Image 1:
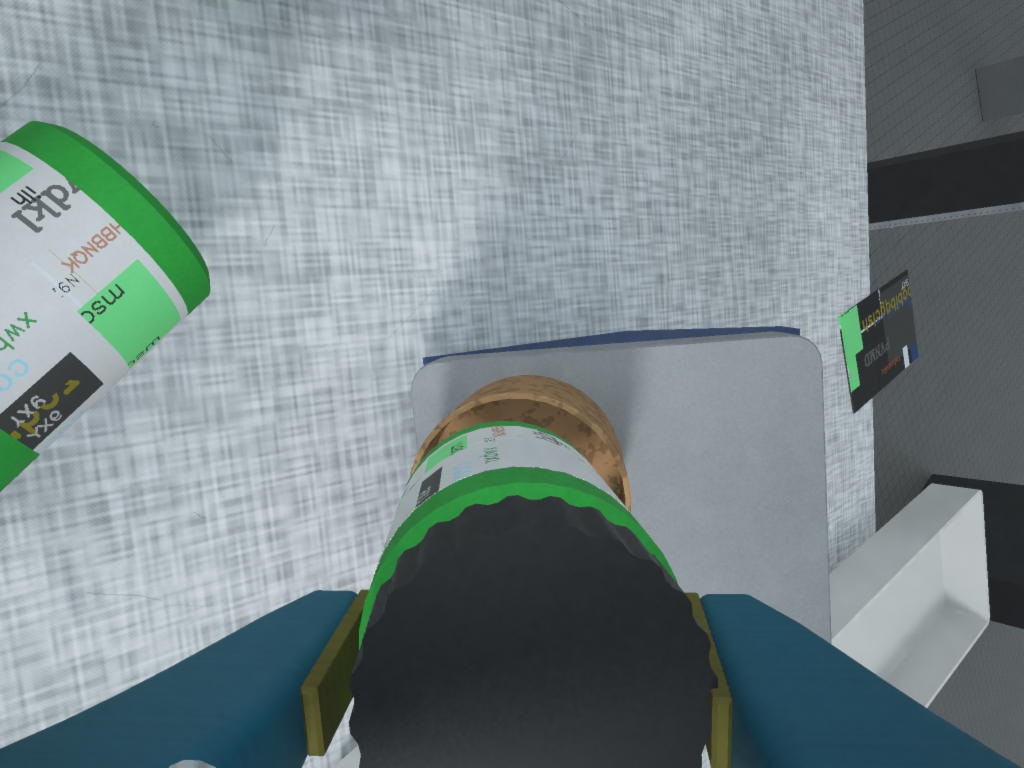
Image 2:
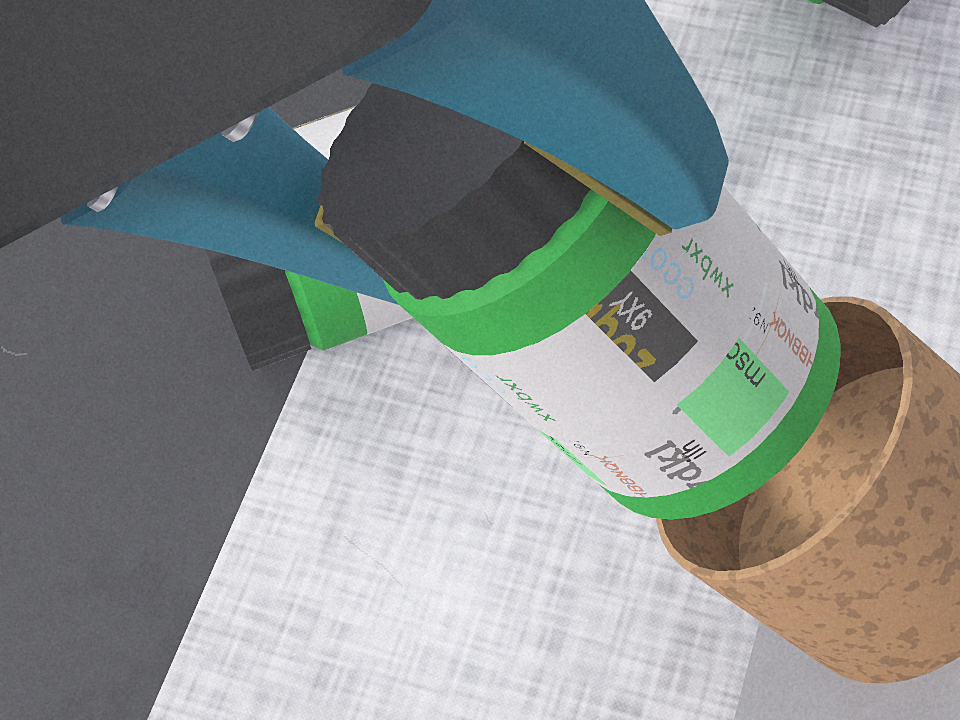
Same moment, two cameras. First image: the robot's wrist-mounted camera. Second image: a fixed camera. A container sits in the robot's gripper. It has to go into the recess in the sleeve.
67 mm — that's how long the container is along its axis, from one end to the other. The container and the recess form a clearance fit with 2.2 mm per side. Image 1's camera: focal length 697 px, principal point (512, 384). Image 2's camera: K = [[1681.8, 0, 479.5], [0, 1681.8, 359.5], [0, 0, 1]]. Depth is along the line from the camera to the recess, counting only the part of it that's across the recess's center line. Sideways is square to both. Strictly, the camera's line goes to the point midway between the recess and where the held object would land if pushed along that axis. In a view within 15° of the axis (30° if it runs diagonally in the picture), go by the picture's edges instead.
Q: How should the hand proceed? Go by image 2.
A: Tilt the container's back end 6.0 degrees down in the image and 7.4 degrees away from the camera, pivoting on its leading end. Then slide it straight in.
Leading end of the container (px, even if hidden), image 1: (503, 521)
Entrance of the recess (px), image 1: (517, 504)
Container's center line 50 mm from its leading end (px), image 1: (523, 633)
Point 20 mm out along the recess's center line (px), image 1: (507, 535)
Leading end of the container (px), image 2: (719, 402)
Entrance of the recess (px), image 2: (774, 432)
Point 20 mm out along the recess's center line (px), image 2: (685, 363)
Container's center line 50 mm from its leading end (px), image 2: (518, 196)
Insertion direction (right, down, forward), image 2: [0.72, 0.52, 0.45]
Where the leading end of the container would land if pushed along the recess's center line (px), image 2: (764, 436)
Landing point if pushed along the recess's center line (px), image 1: (508, 507)

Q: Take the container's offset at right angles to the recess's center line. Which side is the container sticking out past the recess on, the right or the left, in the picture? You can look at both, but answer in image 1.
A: left

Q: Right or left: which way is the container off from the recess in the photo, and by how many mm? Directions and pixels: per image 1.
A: Left, 2 mm
